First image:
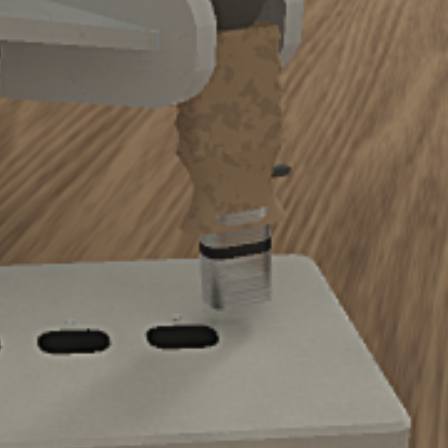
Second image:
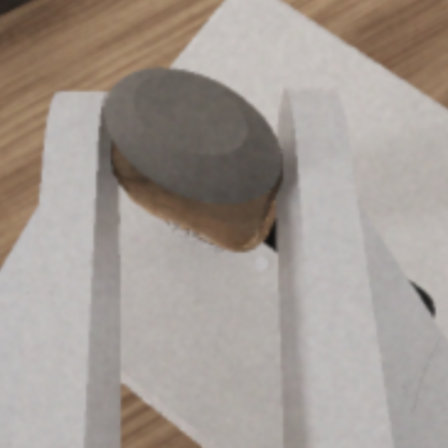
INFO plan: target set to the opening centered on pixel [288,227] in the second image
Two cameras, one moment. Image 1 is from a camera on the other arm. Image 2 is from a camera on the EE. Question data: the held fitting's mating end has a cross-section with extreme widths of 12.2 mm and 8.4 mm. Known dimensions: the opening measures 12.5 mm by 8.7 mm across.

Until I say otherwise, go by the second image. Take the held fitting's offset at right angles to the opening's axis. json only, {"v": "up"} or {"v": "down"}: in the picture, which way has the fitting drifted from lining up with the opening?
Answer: {"v": "up"}

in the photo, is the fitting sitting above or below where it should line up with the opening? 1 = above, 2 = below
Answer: 1

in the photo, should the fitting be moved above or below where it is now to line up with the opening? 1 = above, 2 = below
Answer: 2

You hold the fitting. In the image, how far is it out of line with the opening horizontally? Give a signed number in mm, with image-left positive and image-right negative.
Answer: +13 mm

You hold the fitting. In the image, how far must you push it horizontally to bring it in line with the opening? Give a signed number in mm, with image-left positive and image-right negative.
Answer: -13 mm

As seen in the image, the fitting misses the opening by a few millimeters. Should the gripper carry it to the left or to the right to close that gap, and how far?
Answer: To the right, 13 mm

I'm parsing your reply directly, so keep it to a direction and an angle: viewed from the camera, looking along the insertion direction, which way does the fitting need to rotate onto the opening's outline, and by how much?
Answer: clockwise 12°

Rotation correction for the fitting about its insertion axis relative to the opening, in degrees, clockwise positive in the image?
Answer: +12

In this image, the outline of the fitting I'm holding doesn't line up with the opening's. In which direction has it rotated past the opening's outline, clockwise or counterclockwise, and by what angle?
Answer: Counterclockwise, 12°.

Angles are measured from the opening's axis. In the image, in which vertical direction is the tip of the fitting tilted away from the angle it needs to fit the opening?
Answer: Up

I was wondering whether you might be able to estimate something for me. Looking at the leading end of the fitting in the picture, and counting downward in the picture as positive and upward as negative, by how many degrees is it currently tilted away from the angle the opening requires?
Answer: -8°

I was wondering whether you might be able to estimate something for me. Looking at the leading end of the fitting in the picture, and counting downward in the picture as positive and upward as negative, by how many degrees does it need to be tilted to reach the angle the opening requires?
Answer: +8°

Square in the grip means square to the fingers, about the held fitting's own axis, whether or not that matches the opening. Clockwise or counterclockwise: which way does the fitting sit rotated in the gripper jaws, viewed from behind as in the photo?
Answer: Clockwise

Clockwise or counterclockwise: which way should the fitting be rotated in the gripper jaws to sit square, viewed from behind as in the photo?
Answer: Counterclockwise

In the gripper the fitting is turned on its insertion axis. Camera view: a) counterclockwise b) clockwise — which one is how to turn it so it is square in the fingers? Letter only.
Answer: a
